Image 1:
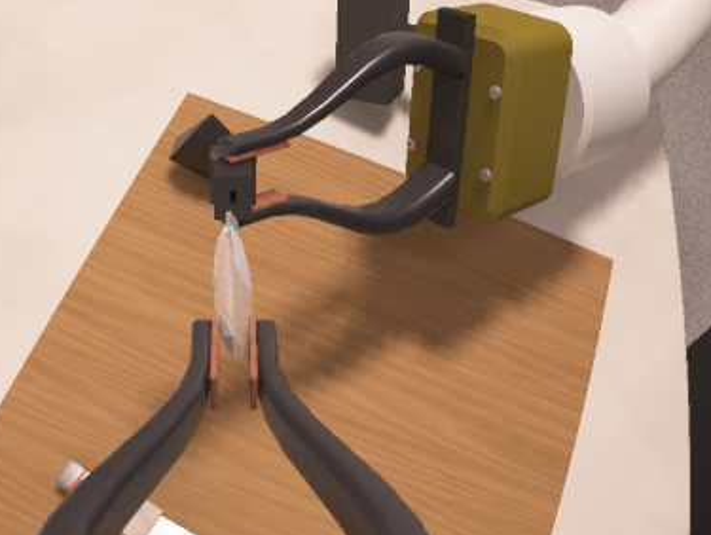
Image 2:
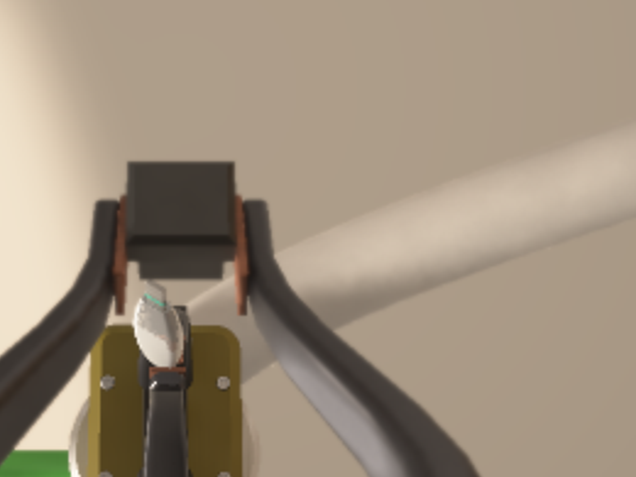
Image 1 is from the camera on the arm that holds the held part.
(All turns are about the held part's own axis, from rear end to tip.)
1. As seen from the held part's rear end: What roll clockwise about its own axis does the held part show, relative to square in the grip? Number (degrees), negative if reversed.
-32
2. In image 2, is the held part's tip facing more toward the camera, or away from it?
Toward
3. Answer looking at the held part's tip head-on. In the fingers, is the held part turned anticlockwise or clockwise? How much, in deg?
32° clockwise
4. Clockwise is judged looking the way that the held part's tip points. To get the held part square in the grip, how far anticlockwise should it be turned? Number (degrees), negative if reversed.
-32
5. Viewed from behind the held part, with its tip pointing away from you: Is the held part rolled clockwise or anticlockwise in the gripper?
Anticlockwise
